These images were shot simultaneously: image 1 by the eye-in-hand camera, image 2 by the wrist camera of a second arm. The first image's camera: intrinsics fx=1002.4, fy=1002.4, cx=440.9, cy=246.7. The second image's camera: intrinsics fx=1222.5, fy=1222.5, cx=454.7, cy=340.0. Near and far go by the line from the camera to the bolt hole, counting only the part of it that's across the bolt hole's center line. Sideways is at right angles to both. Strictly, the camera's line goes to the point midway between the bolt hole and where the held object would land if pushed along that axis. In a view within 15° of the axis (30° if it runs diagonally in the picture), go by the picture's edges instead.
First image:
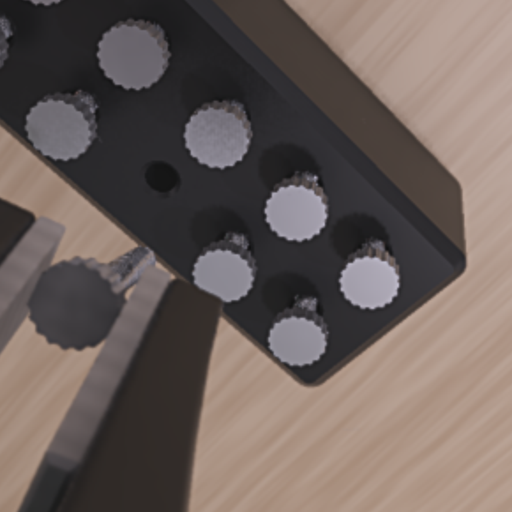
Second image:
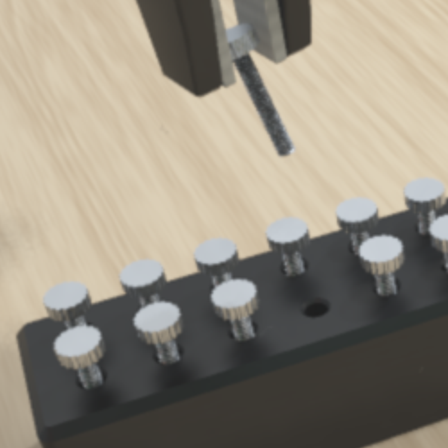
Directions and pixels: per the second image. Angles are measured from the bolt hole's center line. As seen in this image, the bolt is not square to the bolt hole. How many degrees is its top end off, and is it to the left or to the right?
14 degrees, to the left

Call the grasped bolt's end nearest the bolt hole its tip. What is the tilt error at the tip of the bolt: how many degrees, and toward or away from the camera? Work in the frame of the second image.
10° toward the camera

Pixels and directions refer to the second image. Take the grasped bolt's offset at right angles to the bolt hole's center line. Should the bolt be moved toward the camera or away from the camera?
toward the camera
